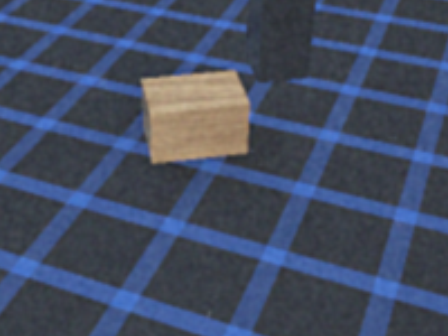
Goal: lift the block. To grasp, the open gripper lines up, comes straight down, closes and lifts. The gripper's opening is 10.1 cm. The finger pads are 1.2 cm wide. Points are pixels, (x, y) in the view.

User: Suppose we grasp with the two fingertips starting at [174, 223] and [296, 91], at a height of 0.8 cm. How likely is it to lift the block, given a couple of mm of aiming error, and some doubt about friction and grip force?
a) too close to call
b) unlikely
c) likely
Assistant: b
